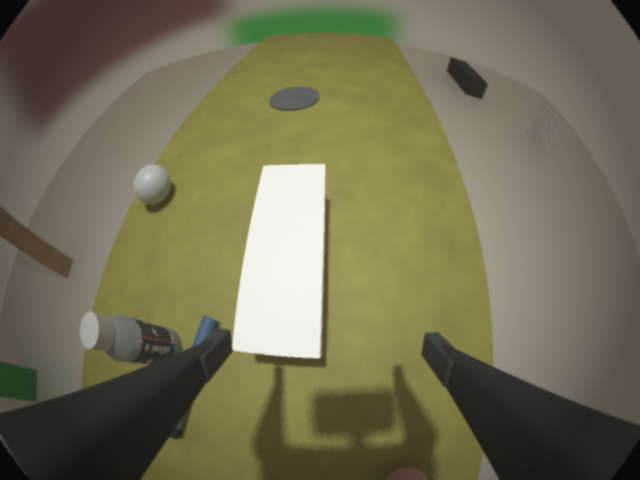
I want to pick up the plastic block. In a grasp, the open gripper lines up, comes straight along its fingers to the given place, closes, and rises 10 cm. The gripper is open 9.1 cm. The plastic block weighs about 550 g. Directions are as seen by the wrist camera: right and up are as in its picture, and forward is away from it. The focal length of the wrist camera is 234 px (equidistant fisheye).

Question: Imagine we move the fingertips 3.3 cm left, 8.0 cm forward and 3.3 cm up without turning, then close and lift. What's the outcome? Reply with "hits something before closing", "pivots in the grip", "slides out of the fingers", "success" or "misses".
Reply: success
